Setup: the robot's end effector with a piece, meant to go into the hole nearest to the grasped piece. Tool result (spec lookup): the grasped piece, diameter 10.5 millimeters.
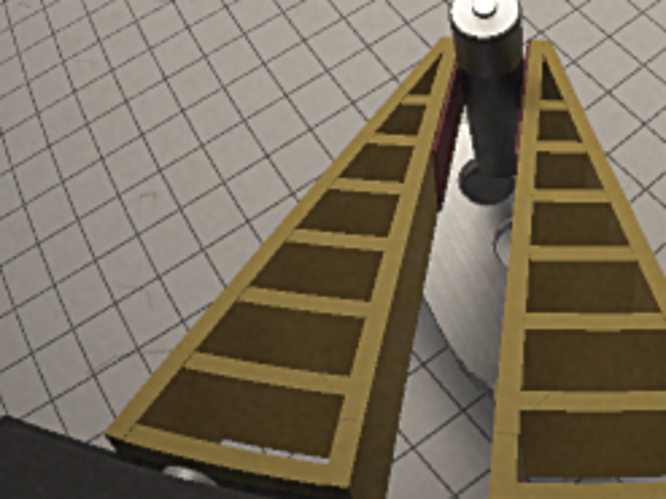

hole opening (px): (488, 179)
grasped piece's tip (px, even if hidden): (501, 154)
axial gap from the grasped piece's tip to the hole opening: 0.76 cm
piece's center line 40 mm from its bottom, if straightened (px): (491, 18)
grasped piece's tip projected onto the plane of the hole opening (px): (503, 173)
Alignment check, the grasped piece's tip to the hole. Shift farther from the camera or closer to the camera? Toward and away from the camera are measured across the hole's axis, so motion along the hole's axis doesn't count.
closer
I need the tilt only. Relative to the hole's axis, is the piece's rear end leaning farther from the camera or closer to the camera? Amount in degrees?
closer, 2°
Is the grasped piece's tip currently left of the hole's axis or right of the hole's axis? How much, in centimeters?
right, 0.31 cm
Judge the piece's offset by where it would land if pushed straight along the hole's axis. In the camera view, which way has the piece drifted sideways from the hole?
To the right
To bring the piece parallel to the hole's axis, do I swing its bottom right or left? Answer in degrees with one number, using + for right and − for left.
-1
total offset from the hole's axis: 0.33 cm
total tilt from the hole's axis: 2°
